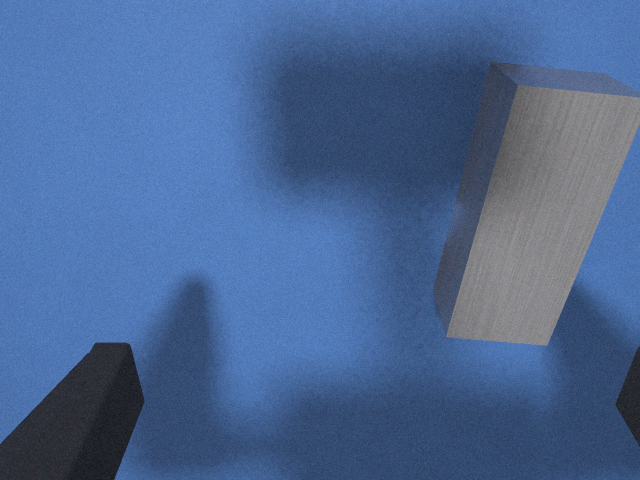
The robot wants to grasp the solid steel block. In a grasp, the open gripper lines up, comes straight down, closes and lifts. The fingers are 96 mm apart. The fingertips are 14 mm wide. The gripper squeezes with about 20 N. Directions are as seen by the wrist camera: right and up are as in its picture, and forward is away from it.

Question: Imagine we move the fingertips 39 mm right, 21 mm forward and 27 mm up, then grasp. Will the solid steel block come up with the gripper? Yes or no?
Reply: No

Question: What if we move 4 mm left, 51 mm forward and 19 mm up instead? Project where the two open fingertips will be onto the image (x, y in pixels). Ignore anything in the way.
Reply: (185, 266) and (511, 267)

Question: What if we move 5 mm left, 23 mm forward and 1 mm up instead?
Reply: (148, 343) and (547, 346)
